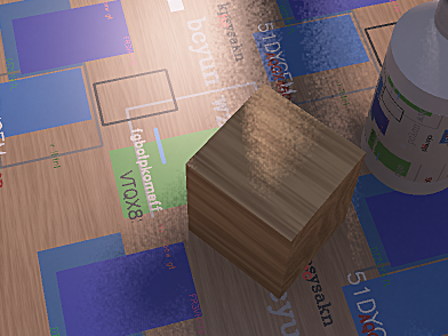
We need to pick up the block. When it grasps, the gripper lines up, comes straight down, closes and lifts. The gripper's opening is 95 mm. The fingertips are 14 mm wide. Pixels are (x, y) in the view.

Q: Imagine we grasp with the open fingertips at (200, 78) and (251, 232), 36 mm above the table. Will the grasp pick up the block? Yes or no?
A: No
